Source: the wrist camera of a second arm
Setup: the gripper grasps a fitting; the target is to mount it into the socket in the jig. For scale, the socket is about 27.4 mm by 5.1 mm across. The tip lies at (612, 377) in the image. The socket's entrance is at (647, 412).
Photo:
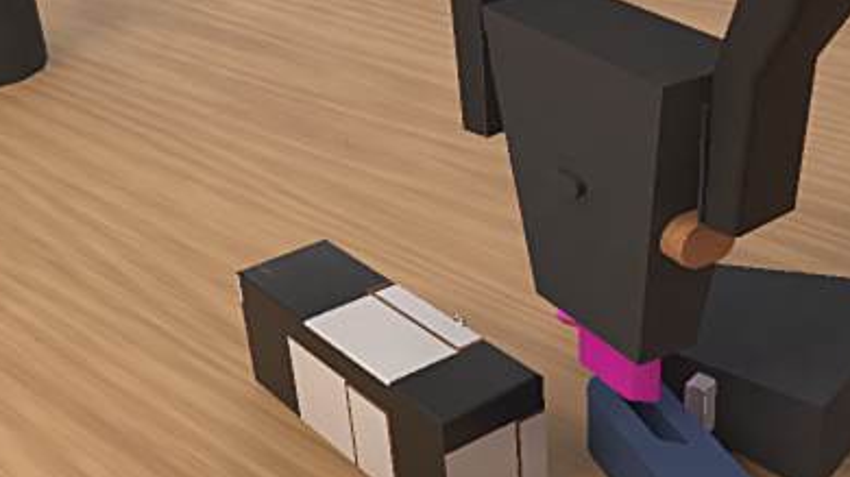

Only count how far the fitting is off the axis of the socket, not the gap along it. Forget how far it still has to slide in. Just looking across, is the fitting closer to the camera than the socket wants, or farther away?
farther away

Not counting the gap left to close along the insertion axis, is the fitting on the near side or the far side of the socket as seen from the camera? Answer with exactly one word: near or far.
far

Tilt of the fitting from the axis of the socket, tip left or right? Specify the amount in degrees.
Left, 0.6 deg

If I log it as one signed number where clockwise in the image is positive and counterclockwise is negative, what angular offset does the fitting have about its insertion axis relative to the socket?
-10.5°

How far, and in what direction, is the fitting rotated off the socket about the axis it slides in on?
10.5 degrees counterclockwise

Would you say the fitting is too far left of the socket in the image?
Yes

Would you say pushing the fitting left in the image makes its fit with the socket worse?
Yes
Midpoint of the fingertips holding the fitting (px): (615, 164)
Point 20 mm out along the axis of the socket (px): (648, 331)
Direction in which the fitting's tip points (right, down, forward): [0.06, 0.84, 0.54]
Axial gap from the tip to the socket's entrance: 5.0 mm
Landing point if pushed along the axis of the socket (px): (612, 397)
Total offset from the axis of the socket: 9.6 mm
